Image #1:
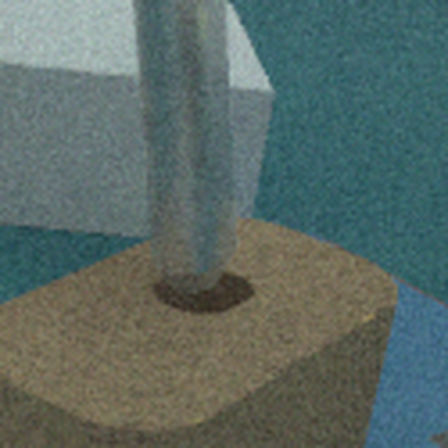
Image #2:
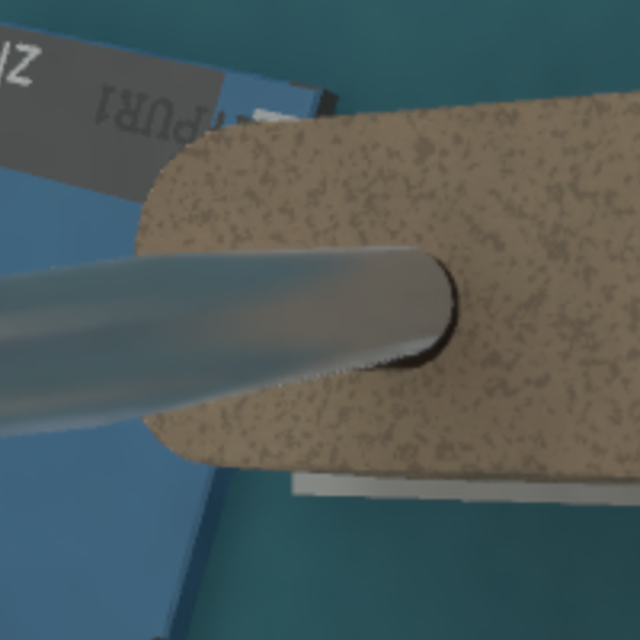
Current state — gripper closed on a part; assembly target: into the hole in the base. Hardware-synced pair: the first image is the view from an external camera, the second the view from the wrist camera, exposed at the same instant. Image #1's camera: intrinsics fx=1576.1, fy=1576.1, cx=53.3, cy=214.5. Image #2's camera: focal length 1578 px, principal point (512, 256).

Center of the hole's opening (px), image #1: (203, 289)
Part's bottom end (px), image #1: (196, 279)
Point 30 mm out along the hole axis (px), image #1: (240, 82)
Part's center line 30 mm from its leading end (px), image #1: (183, 66)
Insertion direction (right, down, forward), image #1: [-0.12, 0.91, 0.39]
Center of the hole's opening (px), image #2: (382, 310)
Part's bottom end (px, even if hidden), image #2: (393, 306)
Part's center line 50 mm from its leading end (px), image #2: (88, 345)
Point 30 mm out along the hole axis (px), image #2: (195, 260)
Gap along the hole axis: 2.3 mm
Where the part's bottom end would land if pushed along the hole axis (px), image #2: (405, 309)
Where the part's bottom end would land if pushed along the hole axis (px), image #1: (194, 295)
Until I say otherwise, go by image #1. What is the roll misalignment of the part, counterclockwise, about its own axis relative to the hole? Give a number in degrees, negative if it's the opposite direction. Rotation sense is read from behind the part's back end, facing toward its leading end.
14
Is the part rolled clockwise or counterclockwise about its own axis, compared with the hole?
Counterclockwise
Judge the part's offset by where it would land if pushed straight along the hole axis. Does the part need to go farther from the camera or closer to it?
Farther from the camera, by 2.2 mm.
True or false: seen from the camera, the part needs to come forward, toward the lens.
False
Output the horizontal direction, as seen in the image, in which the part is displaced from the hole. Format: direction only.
left
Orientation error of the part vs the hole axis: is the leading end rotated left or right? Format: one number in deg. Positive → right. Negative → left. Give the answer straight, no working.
12
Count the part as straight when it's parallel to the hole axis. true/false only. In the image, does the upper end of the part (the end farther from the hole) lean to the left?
true
